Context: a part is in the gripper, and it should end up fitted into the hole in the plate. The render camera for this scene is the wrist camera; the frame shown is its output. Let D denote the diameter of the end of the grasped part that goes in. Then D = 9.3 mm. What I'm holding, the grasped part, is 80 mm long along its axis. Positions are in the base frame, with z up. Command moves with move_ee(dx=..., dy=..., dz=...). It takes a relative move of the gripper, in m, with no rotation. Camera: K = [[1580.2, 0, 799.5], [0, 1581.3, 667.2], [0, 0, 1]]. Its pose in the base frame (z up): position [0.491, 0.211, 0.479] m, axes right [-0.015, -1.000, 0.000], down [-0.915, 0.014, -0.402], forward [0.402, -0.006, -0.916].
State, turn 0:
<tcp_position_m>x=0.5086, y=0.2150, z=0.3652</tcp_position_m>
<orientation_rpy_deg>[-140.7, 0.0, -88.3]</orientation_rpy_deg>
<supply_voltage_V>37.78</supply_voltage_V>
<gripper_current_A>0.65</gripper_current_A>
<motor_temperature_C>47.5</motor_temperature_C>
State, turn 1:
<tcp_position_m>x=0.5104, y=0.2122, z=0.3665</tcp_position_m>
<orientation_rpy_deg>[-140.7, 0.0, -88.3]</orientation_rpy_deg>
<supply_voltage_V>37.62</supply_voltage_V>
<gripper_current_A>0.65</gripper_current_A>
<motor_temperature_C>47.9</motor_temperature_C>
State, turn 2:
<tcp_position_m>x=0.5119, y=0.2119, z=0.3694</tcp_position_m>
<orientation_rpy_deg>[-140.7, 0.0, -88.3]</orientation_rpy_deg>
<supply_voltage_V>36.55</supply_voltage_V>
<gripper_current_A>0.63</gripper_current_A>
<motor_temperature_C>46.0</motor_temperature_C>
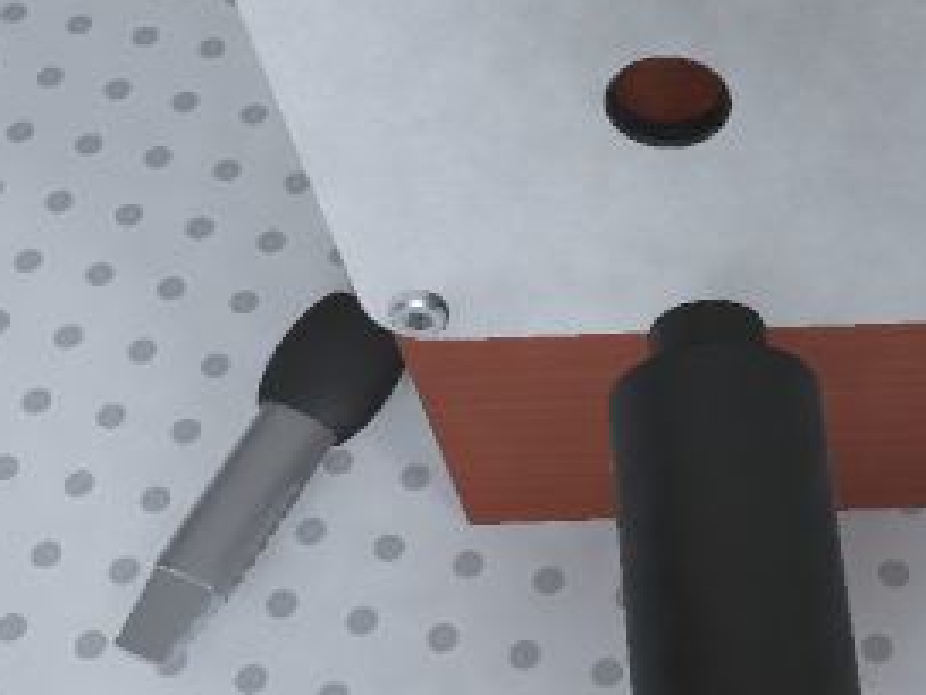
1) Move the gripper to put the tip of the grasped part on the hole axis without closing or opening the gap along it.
move_ee(dx=-0.0001, dy=0.0027, dz=-0.0003)
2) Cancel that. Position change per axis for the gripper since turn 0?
x=0.0033, y=-0.0031, z=0.0042
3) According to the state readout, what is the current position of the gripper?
x=0.5119, y=0.2119, z=0.3694
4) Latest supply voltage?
36.55 V
